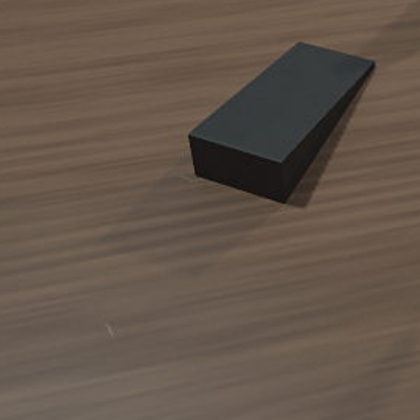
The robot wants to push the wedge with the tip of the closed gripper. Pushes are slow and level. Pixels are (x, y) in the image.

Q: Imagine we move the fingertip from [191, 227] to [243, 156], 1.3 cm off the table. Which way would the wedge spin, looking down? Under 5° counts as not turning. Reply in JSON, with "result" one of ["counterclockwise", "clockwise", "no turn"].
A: {"result": "no turn"}
